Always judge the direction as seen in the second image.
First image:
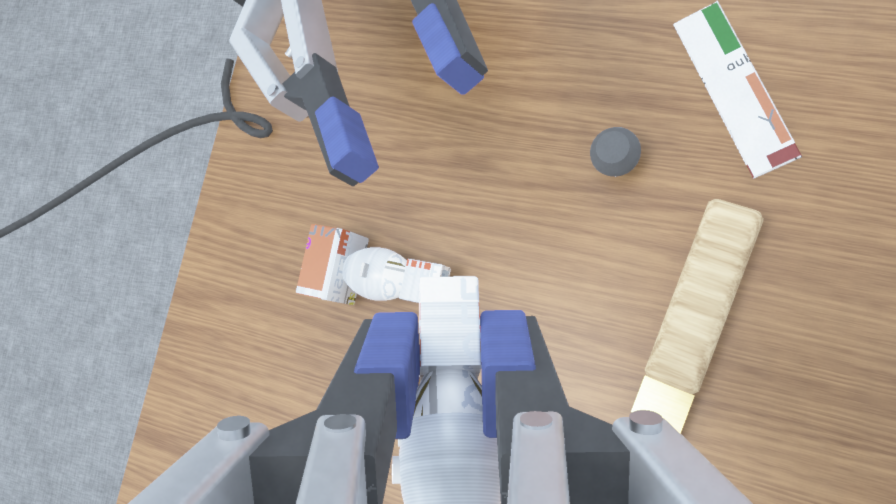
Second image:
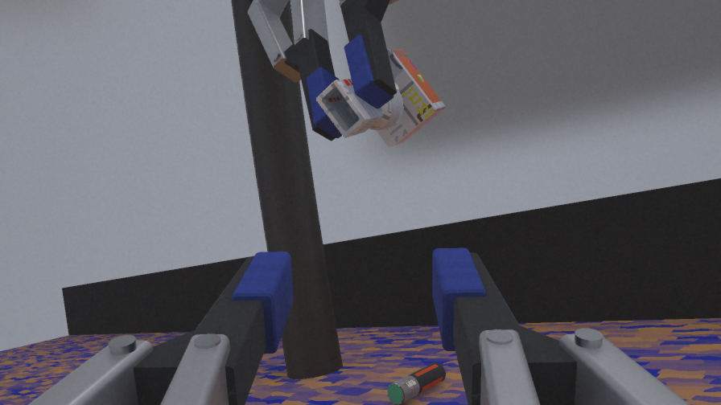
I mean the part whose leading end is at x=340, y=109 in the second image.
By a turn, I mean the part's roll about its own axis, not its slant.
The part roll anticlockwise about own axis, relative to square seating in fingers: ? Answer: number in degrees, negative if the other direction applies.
4.7

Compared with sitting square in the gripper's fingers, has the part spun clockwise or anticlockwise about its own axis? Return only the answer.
anticlockwise
